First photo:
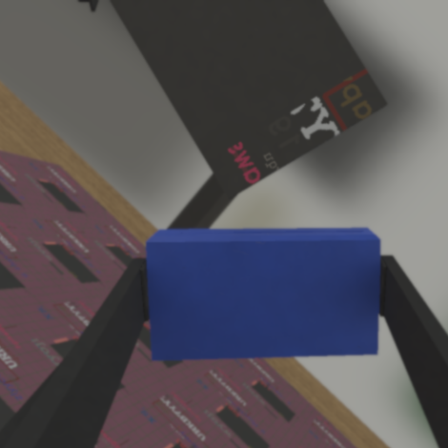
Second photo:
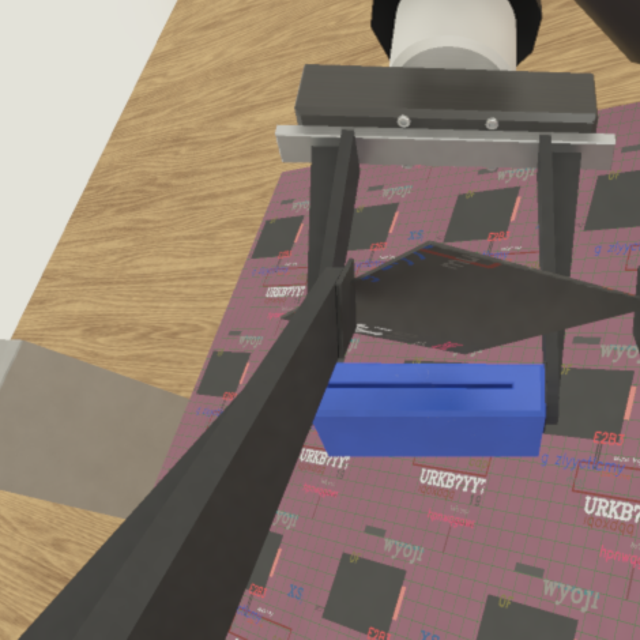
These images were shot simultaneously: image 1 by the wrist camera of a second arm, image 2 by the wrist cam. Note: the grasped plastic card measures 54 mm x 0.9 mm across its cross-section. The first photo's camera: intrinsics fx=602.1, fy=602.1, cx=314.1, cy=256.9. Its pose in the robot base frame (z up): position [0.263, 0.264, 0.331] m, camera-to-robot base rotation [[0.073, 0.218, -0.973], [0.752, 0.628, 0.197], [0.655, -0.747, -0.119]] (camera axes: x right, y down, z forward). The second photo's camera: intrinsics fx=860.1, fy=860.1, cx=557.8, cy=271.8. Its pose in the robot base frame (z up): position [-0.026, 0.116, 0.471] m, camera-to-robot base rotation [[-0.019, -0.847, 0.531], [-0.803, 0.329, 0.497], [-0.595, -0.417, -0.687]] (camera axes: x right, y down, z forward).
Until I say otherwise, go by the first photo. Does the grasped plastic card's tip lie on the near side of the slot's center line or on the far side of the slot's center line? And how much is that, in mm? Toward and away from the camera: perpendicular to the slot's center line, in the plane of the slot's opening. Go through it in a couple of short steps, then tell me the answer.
The first photo: tip at (308, 151), slot at (273, 232)
The second photo: tip at (378, 336), slot at (420, 385)
Let g be the gap along the axis, d the offset away from the first photo's camera, and s the offset to the right in the first photo
s ≈ 10.5 mm
In the first photo it looks 23.3 mm out along the axis: 0.99 g + 0.15 d = 23.3
In the second photo it looks 15.2 mm out along the axis: 0.4 g - 0.89 d + 0.22 s = 15.2
Solving: g = 24.1 mm, d = -3.7 mm
So: Near side, 3.7 mm
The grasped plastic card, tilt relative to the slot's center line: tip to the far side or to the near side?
Near side
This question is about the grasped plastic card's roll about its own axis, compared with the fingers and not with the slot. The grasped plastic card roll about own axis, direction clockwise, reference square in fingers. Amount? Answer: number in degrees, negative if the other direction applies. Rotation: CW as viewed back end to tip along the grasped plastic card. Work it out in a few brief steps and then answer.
Across its tip, its midline runs from (233, 196) to (383, 107)
Square in the fingers, that would run from (232, 195) to (382, 109)
So it's rolled about 5° clockwise
So: +5
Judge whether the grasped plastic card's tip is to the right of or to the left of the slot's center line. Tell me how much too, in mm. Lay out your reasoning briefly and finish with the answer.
Tip at (308, 151), slot at (273, 232)
Gap along the axis ≈ 24.2 mm
Pushed straight in, it lands at (308, 233)
Its miss has a component of 34.7 px right
Scale that way ≈ 3.32 px/mm
Offset = 34.7 / 3.32 = 10.5 mm
So: Right, 10.5 mm
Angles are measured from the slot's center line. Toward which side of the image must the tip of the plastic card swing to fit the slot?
Left
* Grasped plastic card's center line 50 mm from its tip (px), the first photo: (221, 8)
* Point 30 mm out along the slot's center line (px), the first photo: (272, 131)
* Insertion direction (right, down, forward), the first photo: [0.00, 0.98, 0.20]
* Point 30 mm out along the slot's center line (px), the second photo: (413, 340)
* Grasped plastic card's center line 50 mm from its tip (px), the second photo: (465, 306)
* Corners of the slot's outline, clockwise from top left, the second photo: (330, 382), (510, 383), (510, 388), (329, 387)
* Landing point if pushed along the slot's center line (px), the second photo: (386, 372)
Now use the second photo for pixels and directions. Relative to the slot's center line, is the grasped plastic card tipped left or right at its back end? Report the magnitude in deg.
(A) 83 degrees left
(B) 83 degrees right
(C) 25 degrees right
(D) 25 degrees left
C
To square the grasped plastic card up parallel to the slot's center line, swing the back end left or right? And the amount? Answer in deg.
Left, 25 degrees
